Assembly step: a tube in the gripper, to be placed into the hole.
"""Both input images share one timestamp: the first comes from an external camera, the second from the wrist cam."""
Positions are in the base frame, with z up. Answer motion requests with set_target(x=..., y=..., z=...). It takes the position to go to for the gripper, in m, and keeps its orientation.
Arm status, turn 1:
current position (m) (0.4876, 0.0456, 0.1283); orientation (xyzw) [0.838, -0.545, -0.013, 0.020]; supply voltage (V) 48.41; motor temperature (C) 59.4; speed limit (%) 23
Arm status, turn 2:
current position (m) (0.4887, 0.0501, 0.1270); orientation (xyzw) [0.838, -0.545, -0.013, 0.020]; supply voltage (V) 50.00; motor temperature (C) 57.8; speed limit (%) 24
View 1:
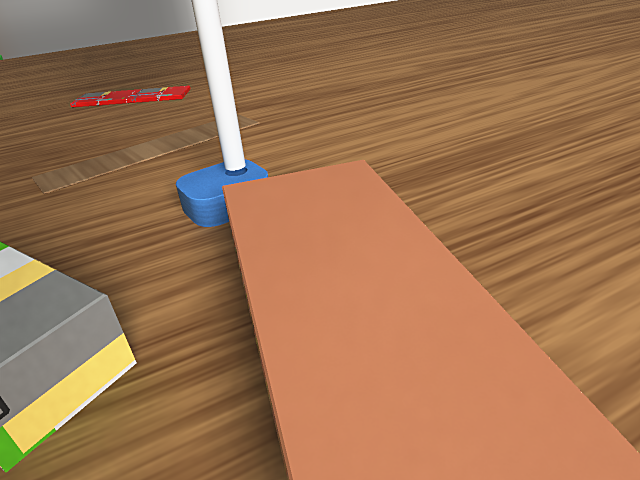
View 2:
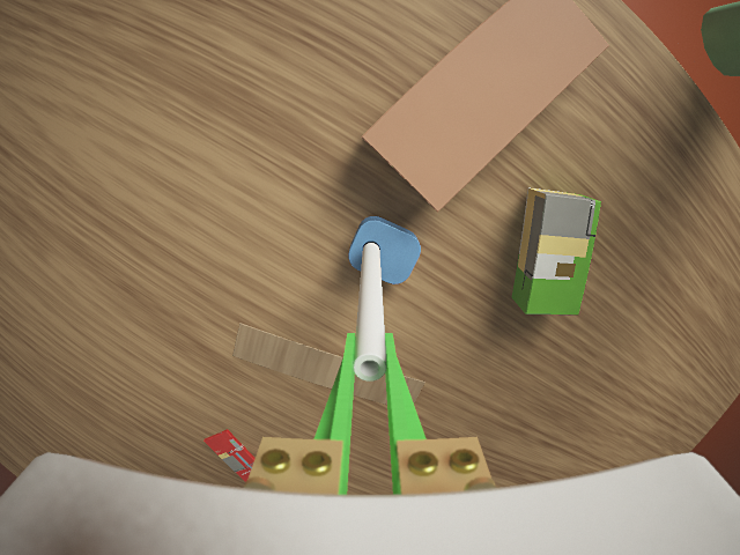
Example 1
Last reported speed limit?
24%
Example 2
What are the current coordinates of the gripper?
(0.4887, 0.0501, 0.1270)
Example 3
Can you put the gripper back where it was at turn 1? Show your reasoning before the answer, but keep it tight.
Now at (0.4887, 0.0501, 0.1270)
Move by (-0.0011, -0.0045, 0.0013)
x: 0.4887 - 0.0011 = 0.4876
y: 0.0501 - 0.0045 = 0.0456
z: 0.1270 + 0.0013 = 0.1283
Answer: set_target(x=0.4876, y=0.0456, z=0.1283)
